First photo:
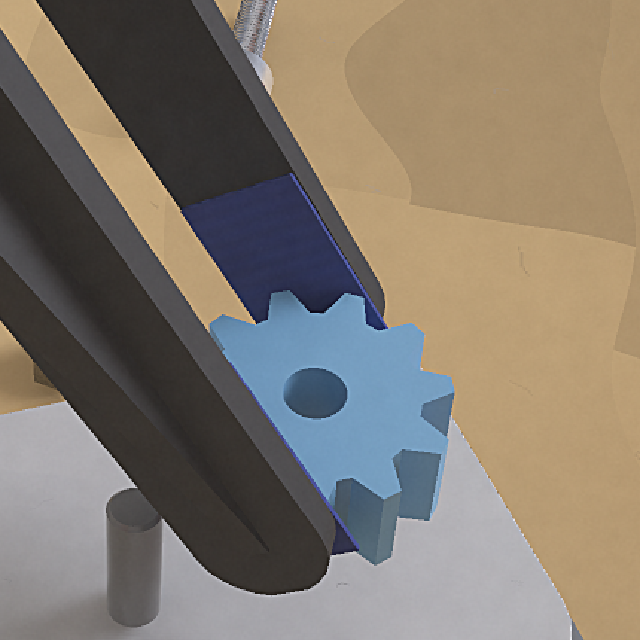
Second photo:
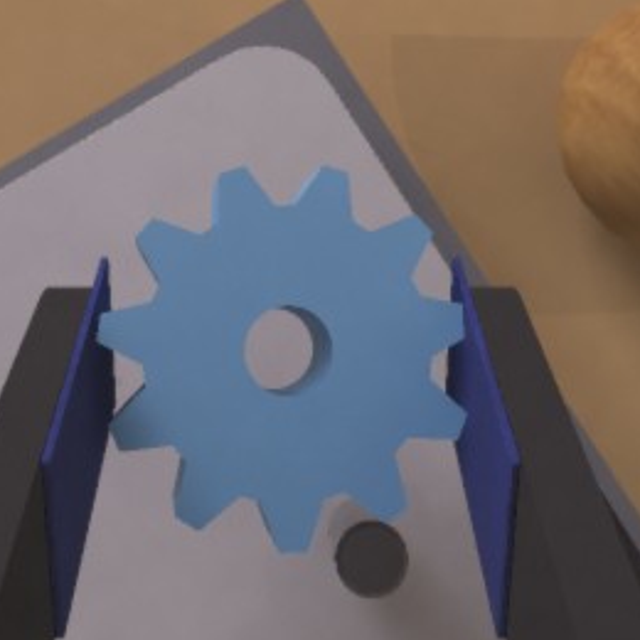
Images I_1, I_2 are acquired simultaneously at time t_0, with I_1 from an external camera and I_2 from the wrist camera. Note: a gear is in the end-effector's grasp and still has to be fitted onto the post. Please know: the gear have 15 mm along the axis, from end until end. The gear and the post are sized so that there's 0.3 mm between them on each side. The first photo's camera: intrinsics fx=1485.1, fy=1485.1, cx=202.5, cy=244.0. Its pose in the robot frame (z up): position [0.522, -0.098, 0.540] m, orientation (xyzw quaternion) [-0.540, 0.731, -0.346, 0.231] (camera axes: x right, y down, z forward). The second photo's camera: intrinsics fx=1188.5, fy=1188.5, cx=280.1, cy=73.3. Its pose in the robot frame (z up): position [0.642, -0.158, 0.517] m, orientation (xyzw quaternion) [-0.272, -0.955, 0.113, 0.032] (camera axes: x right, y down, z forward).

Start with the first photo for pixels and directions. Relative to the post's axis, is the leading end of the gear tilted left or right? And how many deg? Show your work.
Leading end at (310, 460)
10 mm back along its center line: (313, 416)
If it were straight, that would be at (316, 410)
The difference has a component of 3.0 px left
At about 7.64 px/mm, that's 3.0 / 7.64 = 0.4 mm
Its tail end leans asin(0.4 / 10) = 2° that way, so its leading end points right
Final answer: Right, 2°
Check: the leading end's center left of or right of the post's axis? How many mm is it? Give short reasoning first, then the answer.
Leading end at (310, 460), post at (134, 507)
Gap along the axis ≈ 4.5 mm
Pushed straight on, it lands at (307, 482)
Its miss has a component of 170.8 px right
Scale that way ≈ 7.34 px/mm
Offset = 170.8 / 7.34 = 23.3 mm
Final answer: Right, 23.3 mm
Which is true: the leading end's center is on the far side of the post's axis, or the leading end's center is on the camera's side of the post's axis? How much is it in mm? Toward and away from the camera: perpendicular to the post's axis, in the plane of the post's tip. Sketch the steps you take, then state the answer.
Leading end at (310, 460), post at (134, 507)
Gap along the axis ≈ 4.5 mm
Pushed straight on, it lands at (307, 482)
Its miss has a component of 37.0 px away from the camera
Scale that way ≈ 5.72 px/mm
Offset = 37.0 / 5.72 = 6.5 mm
Final answer: Far side, 6.5 mm
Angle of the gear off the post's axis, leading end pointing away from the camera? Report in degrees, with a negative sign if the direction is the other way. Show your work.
Leading end at (310, 460)
10 mm back along its center line: (313, 416)
If it were straight, that would be at (316, 410)
The difference has a component of 5.4 px towards the camera
At about 5.62 px/mm, that's 5.4 / 5.62 = 1.0 mm
Its tail end leans asin(1.0 / 10) = 6° that way, so its leading end points away from the camera
Final answer: 6
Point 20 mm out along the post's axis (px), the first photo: (135, 405)
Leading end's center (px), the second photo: (273, 348)
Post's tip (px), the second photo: (372, 560)
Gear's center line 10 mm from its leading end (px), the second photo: (283, 349)
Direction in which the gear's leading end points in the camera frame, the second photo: [-0.10, 0.21, 0.97]
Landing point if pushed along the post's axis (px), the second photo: (273, 348)
